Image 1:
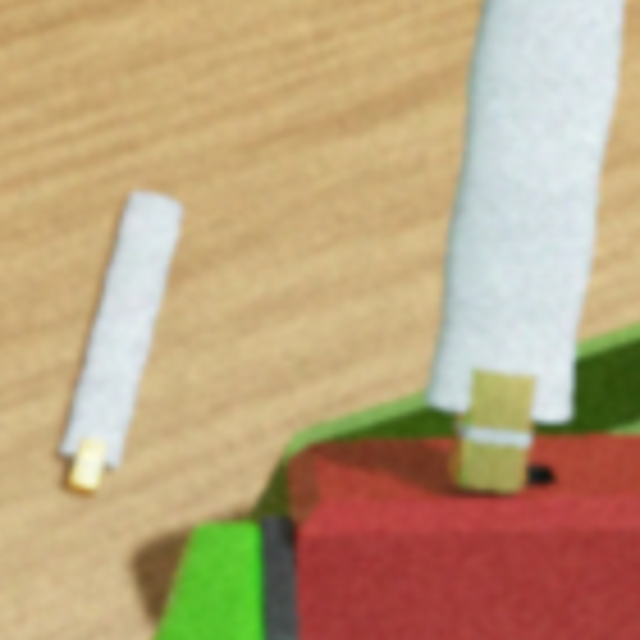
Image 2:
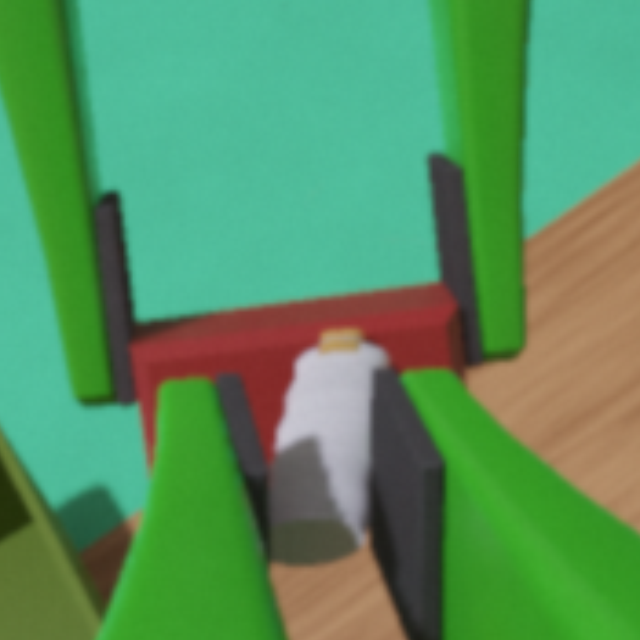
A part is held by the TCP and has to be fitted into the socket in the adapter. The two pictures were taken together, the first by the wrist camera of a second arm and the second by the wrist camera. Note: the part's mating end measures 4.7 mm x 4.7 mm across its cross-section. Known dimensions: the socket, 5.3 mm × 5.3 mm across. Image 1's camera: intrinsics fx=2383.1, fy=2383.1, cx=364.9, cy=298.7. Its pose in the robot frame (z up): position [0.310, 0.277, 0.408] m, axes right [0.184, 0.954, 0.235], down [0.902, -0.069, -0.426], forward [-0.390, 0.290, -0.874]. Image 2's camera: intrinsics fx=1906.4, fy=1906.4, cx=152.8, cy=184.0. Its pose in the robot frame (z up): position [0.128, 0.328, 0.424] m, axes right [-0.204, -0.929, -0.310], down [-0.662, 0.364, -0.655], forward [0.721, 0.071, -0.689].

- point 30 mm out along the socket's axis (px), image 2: (345, 459)
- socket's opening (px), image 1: (515, 474)
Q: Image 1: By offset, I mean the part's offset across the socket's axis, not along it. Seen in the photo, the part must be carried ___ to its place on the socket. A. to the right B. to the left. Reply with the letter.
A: A
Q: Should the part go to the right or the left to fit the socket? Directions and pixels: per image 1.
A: It should go to the right.
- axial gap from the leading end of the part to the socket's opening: 0.8 mm
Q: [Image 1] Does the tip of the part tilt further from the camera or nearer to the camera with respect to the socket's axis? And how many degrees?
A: 4° nearer
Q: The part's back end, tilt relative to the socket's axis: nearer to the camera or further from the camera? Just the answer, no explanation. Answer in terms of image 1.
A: further
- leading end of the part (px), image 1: (485, 481)
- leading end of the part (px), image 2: (345, 350)
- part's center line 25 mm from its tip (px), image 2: (330, 423)
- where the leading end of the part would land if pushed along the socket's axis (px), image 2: (344, 348)
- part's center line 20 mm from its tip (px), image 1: (526, 187)
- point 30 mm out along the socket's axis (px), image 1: (521, 40)
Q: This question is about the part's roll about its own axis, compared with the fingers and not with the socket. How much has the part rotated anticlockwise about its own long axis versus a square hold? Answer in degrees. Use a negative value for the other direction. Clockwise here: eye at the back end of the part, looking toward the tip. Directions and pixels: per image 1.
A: 7
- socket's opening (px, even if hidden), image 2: (325, 385)
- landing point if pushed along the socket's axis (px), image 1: (485, 492)
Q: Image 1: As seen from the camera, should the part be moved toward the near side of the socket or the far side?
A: far
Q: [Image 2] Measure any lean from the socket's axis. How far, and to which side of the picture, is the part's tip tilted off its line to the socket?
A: 7° to the right
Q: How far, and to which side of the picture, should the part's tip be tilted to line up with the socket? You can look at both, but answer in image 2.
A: 7° to the left
